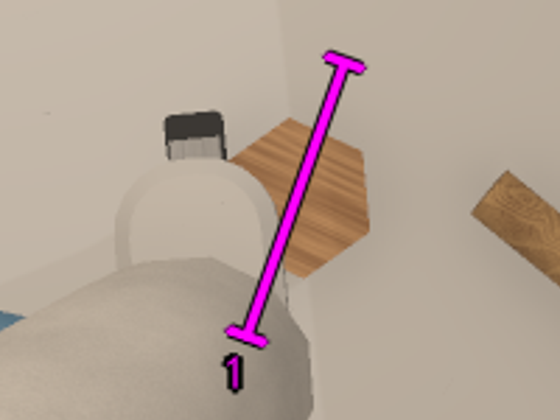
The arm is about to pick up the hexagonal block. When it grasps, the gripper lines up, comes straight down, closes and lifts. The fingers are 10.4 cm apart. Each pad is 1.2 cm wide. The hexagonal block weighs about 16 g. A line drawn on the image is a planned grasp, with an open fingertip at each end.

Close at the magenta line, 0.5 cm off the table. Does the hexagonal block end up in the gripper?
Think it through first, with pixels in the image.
Open fingertips: (246, 336) and (344, 62)
Way in: clear.
The fingers overlap it by 0.8 cm from their tips.
Width at the pads: 5.0 cm
Once gripped, the pads press on it about 5° from head-on.
Weight: about 16 g
Center of mass: (296, 198), 0.0 cm horizontally from the middle of where it's gripped
The pads can hold that.
Answer: Yes.
